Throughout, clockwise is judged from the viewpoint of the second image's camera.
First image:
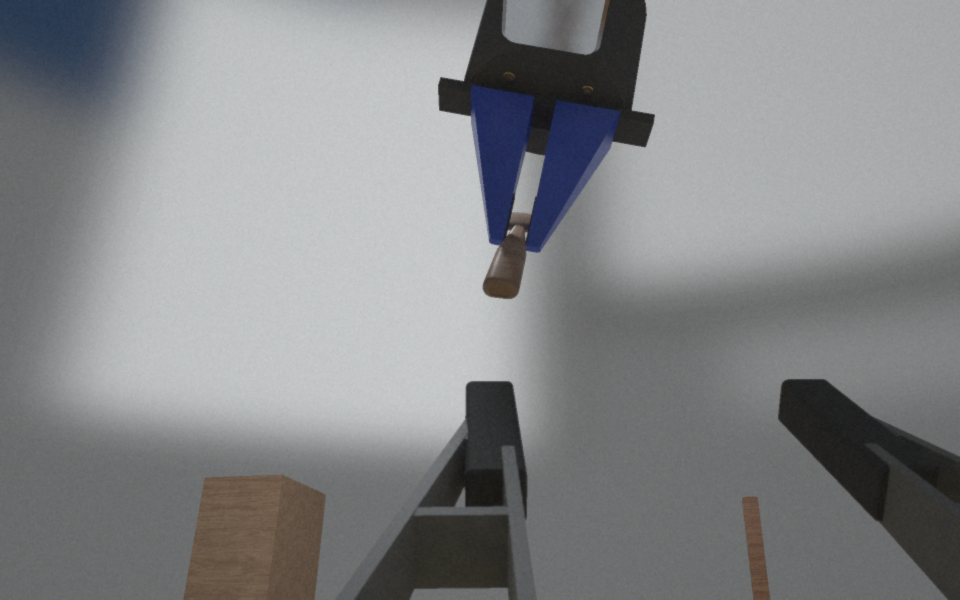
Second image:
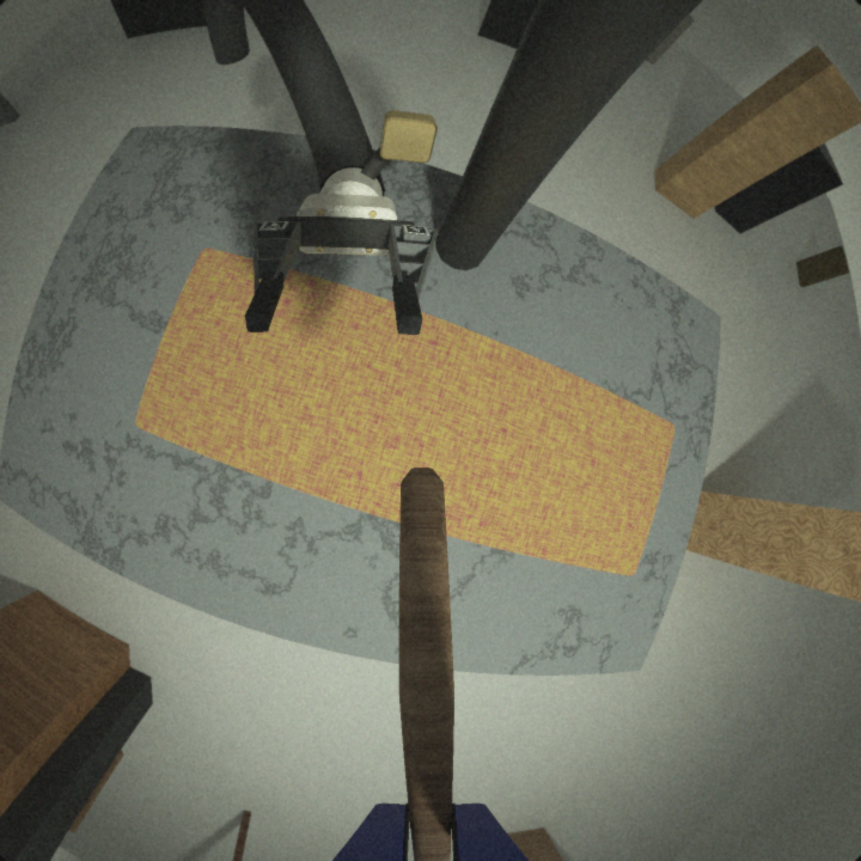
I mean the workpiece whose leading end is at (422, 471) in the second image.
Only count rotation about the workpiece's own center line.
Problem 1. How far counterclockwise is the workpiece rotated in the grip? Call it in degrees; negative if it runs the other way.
-4
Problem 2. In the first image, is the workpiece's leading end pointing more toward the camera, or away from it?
toward
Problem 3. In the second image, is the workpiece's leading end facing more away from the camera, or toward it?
away
